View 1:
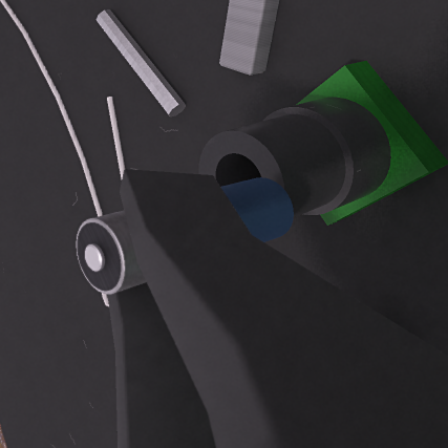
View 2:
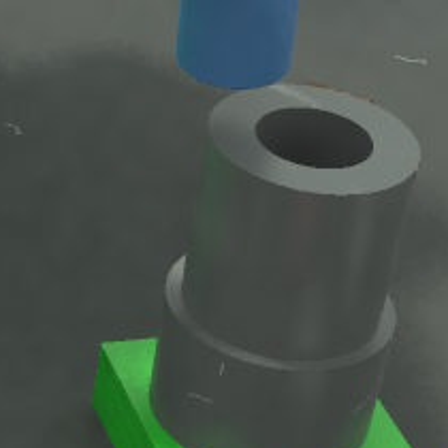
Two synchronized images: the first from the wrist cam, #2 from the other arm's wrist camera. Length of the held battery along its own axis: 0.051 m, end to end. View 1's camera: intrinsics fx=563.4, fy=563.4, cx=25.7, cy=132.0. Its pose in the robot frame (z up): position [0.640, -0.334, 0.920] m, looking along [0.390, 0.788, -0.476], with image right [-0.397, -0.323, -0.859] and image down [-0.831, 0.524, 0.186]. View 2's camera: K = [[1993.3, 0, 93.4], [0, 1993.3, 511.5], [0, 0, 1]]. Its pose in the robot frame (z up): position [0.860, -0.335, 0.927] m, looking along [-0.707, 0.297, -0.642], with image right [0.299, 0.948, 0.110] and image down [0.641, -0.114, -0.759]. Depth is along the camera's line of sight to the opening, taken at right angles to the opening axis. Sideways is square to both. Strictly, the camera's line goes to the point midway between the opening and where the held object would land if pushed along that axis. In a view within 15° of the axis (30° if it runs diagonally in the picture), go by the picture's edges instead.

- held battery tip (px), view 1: [266, 207]
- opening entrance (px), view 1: [238, 181]
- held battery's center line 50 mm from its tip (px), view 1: [97, 256]
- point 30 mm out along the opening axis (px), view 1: [149, 211]
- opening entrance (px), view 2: [314, 137]
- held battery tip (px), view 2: [232, 60]
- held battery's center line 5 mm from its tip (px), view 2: [236, 24]
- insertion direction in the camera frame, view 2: [-0.11, 0.76, 0.64]
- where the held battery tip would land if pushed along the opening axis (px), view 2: [225, 101]
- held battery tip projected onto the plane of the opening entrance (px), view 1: [282, 201]
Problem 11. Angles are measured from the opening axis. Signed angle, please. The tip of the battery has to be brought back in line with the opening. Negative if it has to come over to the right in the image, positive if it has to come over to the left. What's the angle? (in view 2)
2°
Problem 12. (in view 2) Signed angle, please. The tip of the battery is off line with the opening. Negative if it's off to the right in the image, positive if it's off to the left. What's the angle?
-2°
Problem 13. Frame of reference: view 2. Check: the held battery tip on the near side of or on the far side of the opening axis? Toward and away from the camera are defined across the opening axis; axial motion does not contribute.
far side
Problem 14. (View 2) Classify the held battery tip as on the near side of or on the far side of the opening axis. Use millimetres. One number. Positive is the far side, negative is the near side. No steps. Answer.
5.1
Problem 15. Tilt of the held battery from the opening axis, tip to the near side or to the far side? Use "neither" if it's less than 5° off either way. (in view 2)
neither
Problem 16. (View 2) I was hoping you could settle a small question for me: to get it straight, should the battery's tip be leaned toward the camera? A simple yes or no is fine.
Yes
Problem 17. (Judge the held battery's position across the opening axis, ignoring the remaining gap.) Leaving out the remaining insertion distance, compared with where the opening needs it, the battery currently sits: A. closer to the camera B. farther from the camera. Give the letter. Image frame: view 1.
A
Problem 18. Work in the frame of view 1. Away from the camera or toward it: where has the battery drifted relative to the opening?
Toward it
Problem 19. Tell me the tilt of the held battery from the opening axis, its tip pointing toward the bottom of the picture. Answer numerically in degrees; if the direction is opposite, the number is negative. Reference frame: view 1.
3
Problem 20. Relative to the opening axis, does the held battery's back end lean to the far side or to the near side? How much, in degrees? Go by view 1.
near side, 3°
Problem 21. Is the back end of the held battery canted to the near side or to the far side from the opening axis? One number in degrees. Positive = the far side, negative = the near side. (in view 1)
-3
